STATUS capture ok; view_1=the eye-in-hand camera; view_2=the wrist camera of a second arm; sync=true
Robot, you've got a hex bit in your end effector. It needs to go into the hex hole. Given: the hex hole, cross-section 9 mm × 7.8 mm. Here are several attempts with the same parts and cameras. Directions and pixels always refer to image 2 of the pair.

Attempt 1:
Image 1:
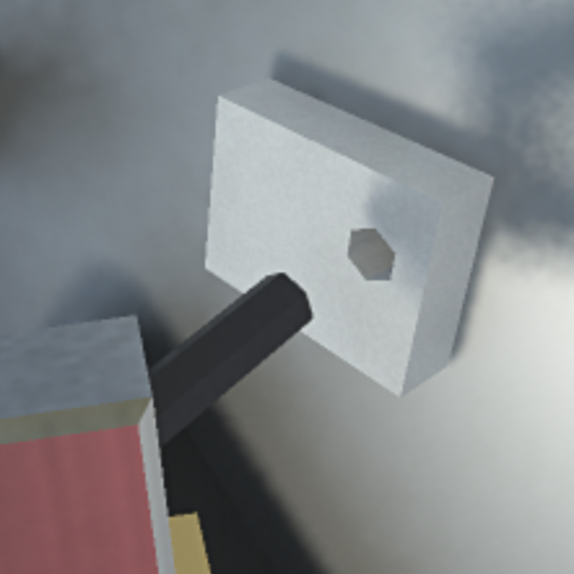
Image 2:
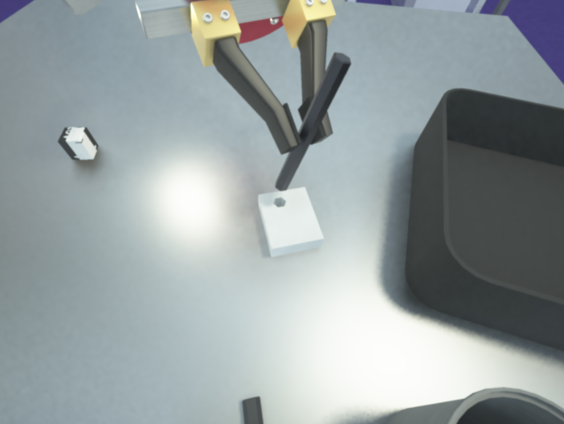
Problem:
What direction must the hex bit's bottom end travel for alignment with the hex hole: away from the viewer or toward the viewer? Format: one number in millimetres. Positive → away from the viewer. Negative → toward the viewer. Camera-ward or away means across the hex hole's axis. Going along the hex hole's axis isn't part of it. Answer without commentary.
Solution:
0.1

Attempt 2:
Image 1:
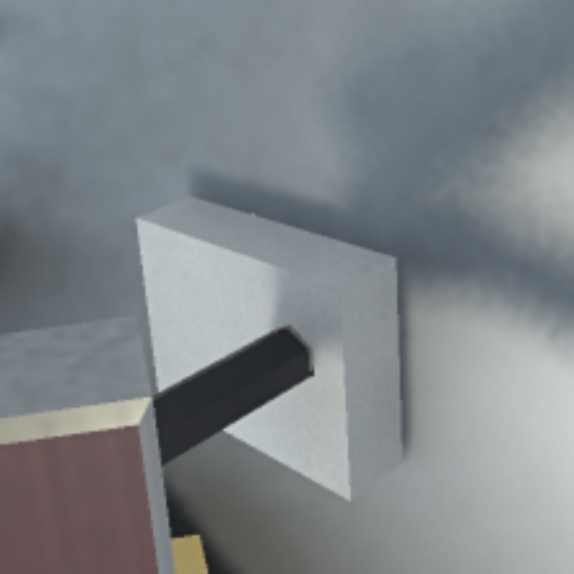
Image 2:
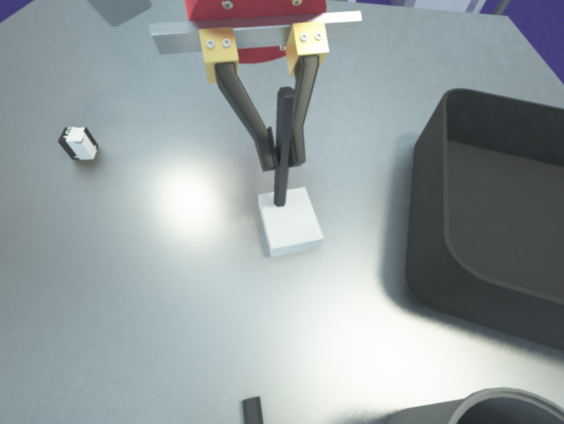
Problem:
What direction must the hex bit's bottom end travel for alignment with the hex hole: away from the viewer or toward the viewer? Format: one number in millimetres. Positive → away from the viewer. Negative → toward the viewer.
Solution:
0.0

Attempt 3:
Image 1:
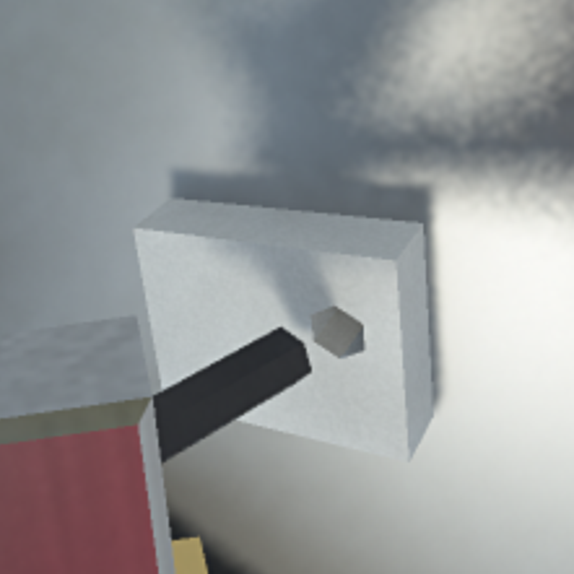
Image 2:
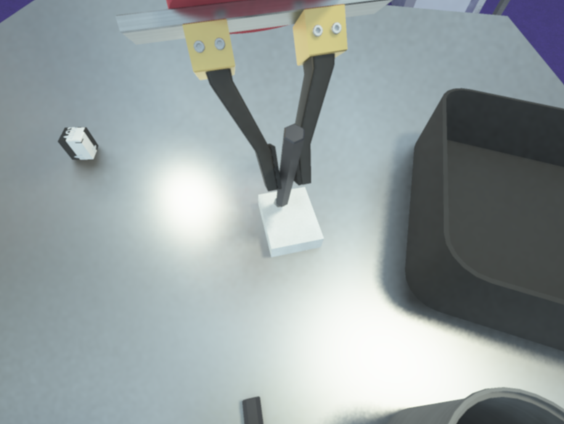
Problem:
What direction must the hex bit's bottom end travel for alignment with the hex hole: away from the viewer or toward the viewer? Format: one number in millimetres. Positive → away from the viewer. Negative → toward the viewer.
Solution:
3.9

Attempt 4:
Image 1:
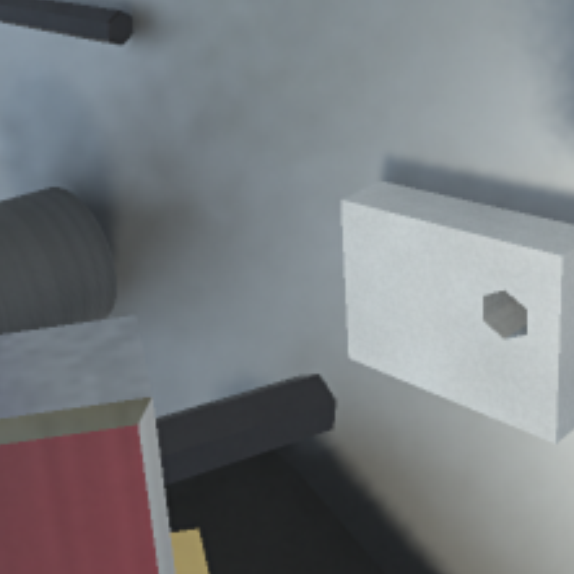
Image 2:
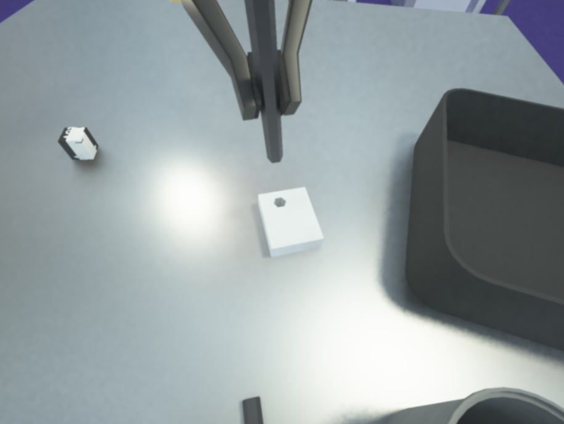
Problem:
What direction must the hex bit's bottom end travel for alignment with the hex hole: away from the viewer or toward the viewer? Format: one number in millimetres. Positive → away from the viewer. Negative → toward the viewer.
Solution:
2.1

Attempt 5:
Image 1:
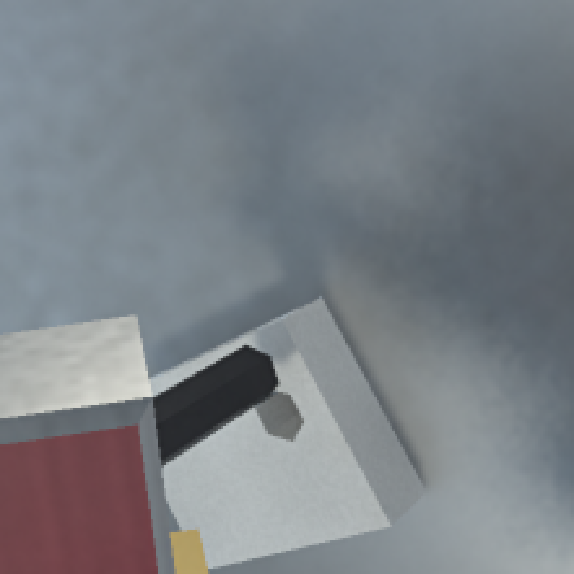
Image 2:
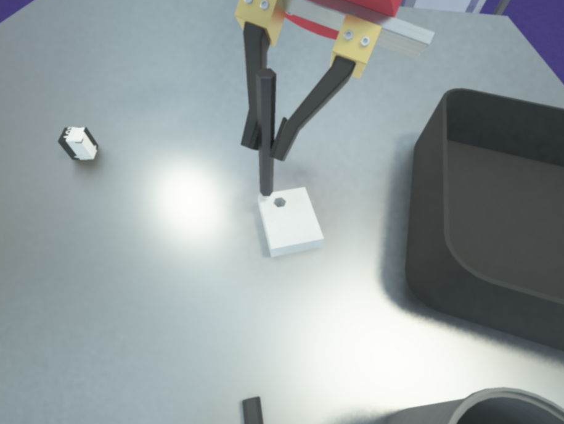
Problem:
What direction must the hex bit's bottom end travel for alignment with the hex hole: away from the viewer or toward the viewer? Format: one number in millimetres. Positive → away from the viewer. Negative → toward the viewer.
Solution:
-3.3

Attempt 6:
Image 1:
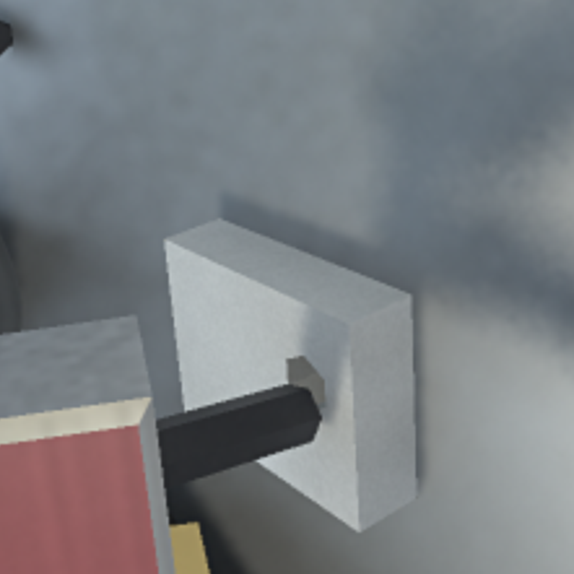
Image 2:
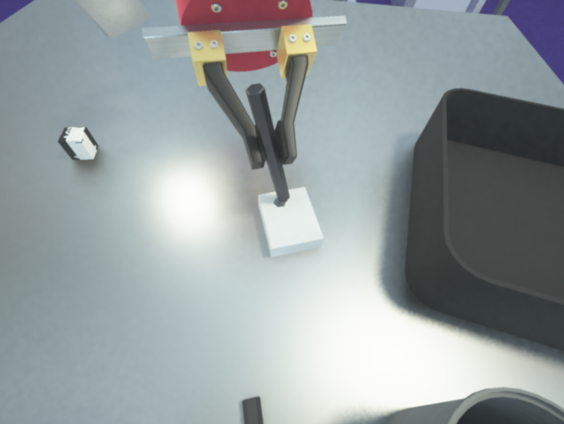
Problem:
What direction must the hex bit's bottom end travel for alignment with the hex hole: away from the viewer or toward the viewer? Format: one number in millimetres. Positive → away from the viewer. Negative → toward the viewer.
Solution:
-2.3
